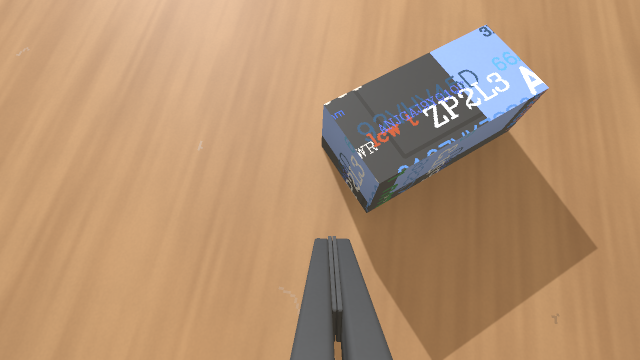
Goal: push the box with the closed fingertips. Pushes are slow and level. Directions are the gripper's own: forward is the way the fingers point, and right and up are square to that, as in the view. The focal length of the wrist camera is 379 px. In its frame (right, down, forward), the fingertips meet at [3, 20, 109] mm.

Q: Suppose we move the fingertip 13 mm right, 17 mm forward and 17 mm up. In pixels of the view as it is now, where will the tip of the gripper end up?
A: [374, 174]

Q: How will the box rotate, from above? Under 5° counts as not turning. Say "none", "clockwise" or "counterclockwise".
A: none
